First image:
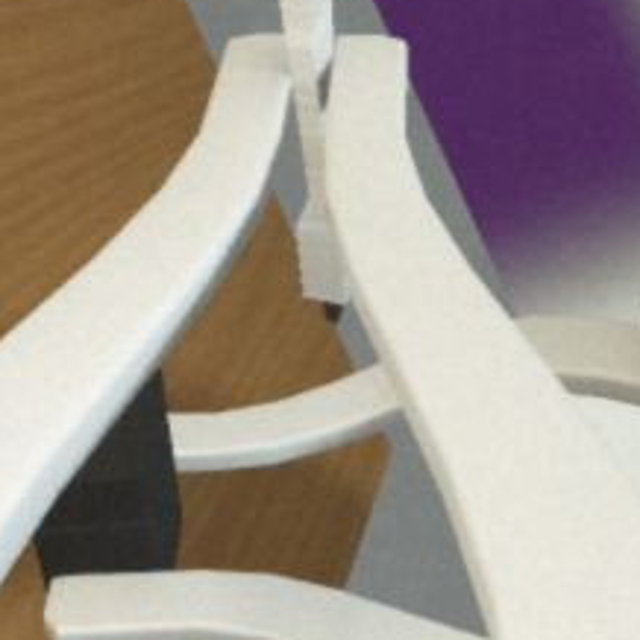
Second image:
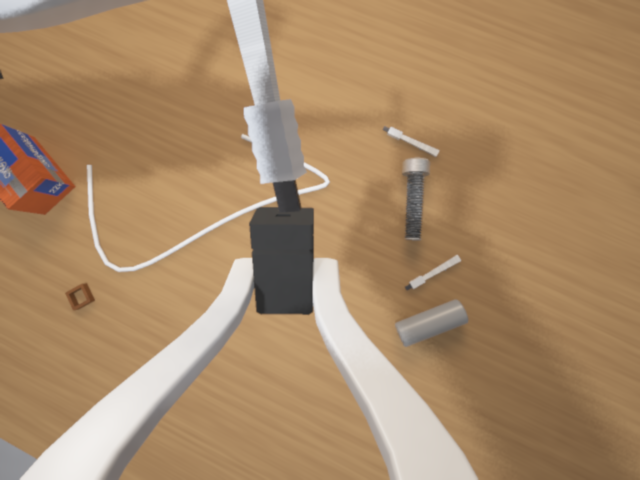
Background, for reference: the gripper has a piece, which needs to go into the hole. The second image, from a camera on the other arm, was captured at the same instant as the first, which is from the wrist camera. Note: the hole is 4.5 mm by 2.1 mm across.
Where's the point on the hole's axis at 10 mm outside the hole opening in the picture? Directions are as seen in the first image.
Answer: (84, 364)
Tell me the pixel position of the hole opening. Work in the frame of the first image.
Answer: (95, 423)
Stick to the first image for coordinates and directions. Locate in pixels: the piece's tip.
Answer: (336, 309)
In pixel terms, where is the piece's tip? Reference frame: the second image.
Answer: (291, 210)
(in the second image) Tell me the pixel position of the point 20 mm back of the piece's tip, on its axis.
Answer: (266, 94)
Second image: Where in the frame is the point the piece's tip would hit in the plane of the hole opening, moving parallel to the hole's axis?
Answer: (292, 266)
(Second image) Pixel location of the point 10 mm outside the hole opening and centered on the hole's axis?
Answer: (282, 179)
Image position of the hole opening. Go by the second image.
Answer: (283, 215)
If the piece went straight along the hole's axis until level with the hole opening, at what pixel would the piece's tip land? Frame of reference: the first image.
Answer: (338, 376)
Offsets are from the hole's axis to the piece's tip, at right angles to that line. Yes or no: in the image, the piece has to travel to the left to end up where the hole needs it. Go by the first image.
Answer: Yes
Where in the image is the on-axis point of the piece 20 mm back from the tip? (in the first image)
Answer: (325, 201)
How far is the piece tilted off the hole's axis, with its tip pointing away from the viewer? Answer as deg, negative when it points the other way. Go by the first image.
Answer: 10
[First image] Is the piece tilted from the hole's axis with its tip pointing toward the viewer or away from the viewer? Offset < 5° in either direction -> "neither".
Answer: away
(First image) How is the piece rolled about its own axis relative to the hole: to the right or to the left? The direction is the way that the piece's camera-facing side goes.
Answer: left
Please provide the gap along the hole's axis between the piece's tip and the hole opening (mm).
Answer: 11.6 mm
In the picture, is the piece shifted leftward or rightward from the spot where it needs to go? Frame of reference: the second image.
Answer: It's shifted rightward.
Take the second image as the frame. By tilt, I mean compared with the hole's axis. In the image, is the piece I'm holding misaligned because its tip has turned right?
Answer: Yes
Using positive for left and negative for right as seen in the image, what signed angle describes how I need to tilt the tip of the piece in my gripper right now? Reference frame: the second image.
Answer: 10°
